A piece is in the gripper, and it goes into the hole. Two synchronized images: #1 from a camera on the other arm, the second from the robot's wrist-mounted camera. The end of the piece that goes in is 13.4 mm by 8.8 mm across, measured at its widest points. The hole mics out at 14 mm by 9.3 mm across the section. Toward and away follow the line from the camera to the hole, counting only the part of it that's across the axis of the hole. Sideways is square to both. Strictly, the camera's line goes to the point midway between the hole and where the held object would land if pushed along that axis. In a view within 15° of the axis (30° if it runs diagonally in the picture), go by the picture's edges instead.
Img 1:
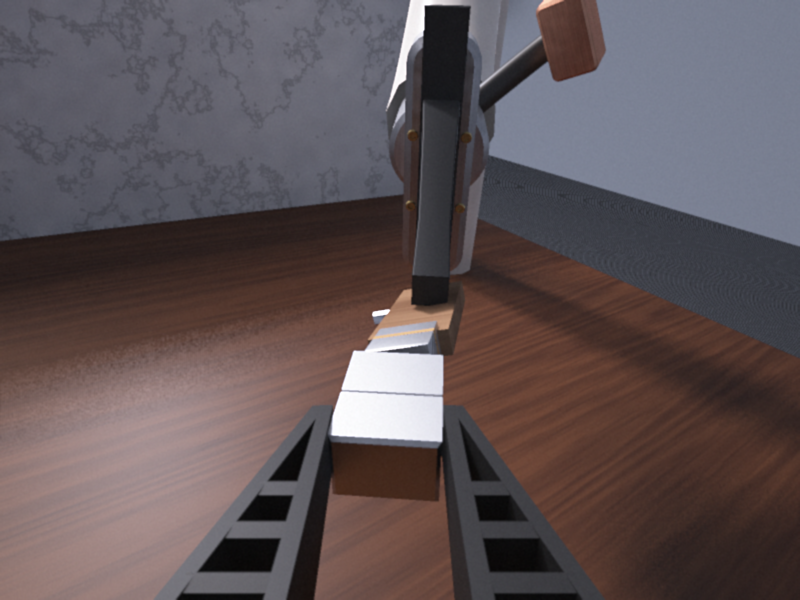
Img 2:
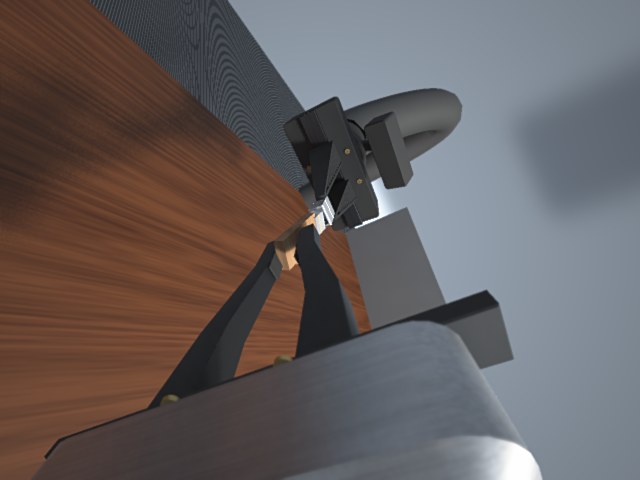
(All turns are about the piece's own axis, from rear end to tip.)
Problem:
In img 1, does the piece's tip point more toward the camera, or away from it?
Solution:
toward
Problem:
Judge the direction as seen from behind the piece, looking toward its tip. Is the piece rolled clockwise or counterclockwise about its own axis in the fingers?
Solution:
clockwise
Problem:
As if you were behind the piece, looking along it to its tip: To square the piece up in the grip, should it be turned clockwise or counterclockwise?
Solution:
counterclockwise
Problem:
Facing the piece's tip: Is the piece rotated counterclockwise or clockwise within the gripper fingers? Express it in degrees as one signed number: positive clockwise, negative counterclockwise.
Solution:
-17
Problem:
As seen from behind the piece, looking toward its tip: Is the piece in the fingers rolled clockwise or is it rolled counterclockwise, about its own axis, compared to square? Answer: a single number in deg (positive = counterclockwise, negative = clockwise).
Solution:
-17
